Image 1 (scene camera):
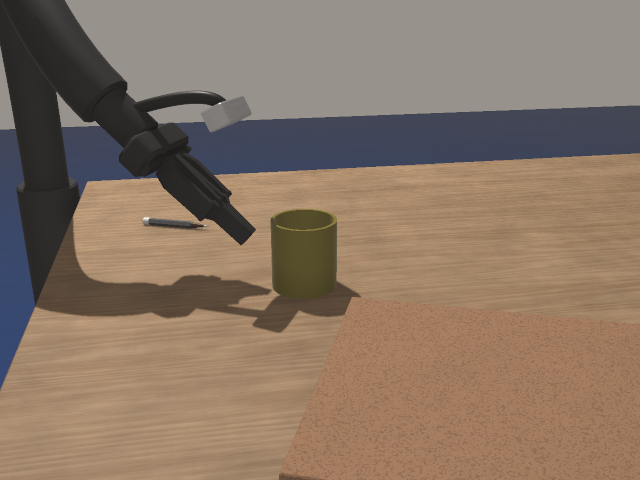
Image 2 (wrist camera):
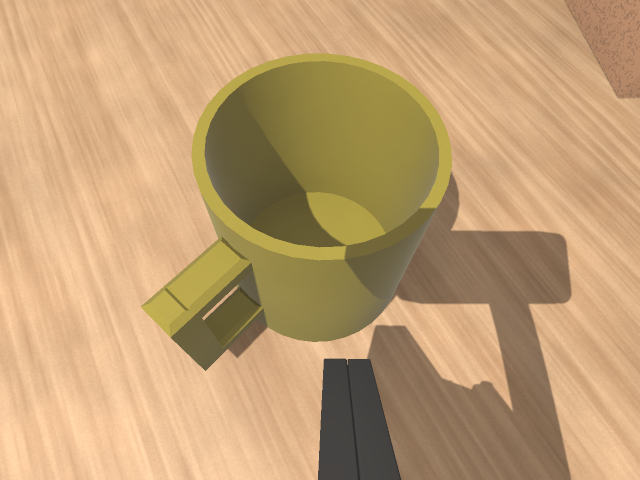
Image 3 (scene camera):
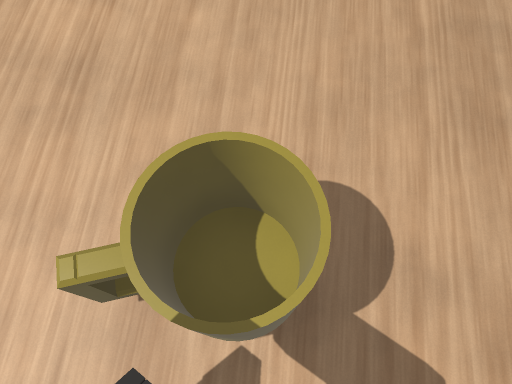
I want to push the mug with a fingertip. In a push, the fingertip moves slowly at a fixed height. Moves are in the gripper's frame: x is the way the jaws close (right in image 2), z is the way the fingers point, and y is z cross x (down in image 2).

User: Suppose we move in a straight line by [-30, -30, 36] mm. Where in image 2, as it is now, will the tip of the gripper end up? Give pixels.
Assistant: [246, 233]

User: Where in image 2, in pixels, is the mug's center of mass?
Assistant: [307, 232]

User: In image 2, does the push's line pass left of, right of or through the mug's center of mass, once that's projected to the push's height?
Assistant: Left of it

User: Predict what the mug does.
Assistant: It slides, and turns clockwise by about 25° (seen from above).

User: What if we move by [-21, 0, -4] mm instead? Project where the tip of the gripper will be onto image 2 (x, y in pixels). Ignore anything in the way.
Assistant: [264, 403]

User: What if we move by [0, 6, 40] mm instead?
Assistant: [336, 327]

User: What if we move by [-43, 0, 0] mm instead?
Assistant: [180, 389]

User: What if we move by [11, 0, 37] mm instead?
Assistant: [370, 317]

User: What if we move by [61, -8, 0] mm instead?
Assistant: [580, 373]
